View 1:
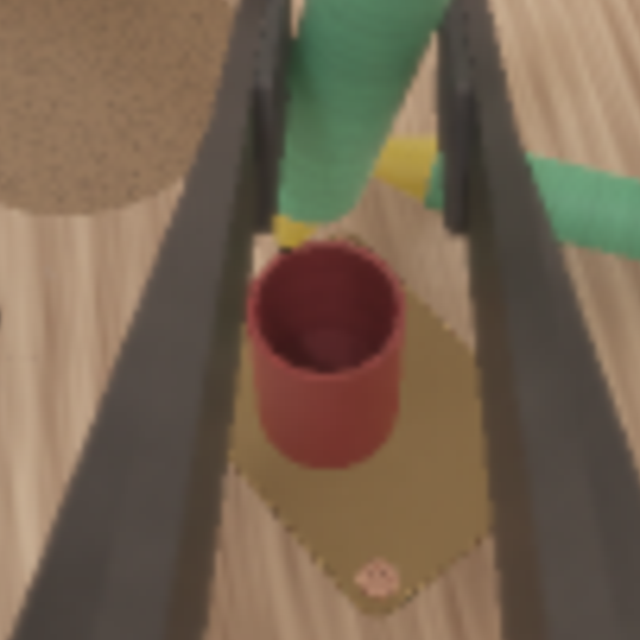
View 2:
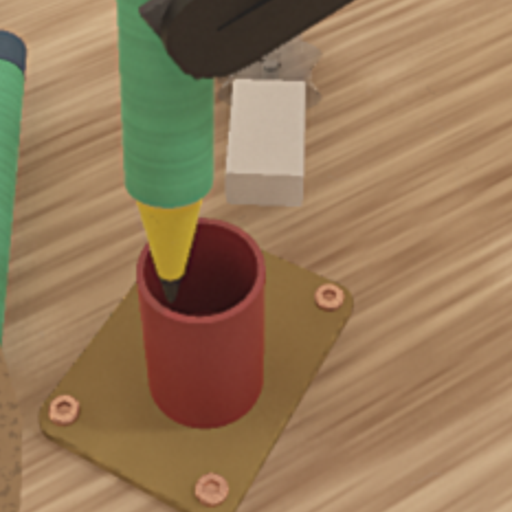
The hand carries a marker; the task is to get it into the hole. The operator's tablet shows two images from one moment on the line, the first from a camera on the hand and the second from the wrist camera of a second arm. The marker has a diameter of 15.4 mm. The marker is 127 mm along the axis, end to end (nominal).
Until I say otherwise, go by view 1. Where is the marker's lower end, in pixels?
(282, 252)

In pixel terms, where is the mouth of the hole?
(326, 308)

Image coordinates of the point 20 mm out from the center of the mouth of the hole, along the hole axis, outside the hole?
(325, 245)

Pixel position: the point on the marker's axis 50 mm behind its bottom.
(339, 96)

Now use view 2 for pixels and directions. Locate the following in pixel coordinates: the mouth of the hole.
(200, 268)

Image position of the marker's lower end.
(171, 299)

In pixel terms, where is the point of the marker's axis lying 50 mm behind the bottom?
(166, 70)

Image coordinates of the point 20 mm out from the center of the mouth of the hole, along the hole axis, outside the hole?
(197, 201)

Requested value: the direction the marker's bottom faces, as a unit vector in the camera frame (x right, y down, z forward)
[-0.02, 0.83, 0.55]

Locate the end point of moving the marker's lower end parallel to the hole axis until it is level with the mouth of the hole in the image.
(172, 309)

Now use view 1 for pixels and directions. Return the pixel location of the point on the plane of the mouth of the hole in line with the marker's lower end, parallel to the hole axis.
(282, 262)

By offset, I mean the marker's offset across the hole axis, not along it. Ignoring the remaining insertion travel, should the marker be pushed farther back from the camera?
No.

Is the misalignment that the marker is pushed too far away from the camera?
Yes

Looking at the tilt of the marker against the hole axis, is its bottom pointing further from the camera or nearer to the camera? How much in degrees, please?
Further, 6°

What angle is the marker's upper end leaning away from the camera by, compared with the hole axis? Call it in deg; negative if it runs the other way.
-6

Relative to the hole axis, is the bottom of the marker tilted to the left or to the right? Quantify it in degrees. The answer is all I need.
Left, 10°

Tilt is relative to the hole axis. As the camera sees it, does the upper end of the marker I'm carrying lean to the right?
Yes
